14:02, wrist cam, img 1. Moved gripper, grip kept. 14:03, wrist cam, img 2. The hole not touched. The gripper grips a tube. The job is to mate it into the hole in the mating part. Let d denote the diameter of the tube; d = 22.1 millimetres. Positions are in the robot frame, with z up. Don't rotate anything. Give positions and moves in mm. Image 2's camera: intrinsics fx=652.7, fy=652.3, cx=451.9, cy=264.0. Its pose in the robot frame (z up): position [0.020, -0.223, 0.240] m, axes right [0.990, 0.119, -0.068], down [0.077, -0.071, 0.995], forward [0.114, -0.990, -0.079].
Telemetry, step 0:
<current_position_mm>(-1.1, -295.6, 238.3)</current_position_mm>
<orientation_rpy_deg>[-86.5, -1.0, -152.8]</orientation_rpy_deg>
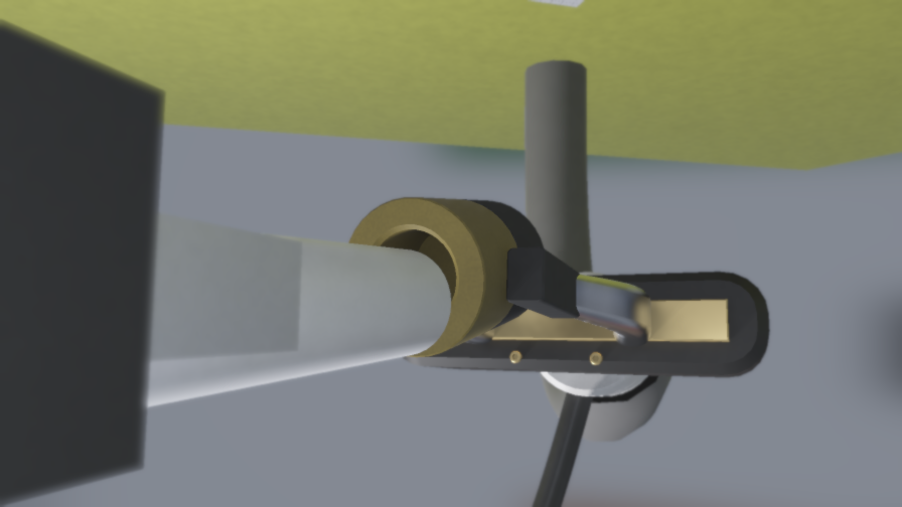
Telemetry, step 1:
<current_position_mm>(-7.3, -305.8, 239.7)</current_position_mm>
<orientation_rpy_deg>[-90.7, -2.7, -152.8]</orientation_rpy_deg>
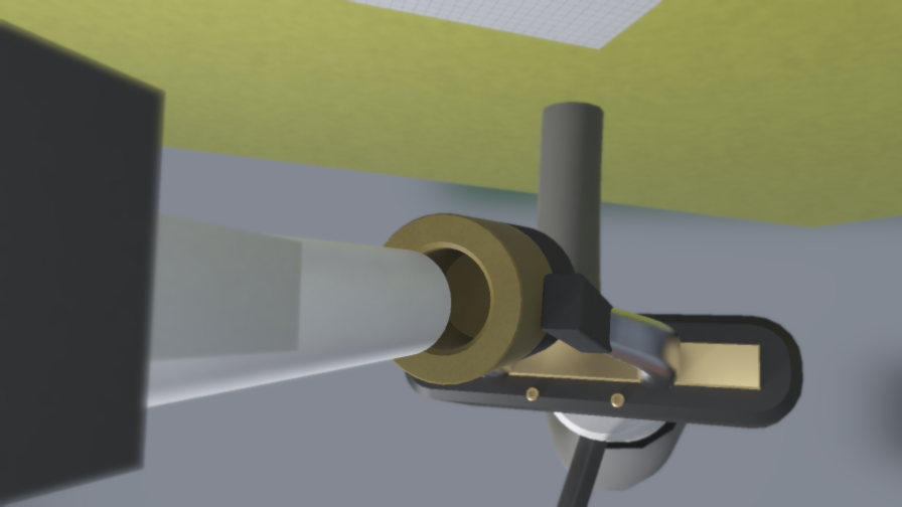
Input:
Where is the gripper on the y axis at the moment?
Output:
-305.8
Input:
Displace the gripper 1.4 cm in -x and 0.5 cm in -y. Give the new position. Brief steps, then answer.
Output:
Now at (-7.3, -305.8, 239.7)
Move by (-14.0, -5.0, 0.0)
x: -7.3 - 14.0 = -21.3
y: -305.8 - 5.0 = -310.8
z: 239.7 + 0.0 = 239.7
Answer: (-21.3, -310.8, 239.7)
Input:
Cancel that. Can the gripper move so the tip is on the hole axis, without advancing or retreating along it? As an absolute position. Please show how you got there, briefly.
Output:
Now at (-7.3, -305.8, 239.7)
Move by (2.0, 1.2, -0.3)
x: -7.3 + 2.0 = -5.3
y: -305.8 + 1.2 = -304.6
z: 239.7 - 0.3 = 239.4
Answer: (-5.3, -304.6, 239.4)
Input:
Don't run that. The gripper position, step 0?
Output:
(-1.1, -295.6, 238.3)
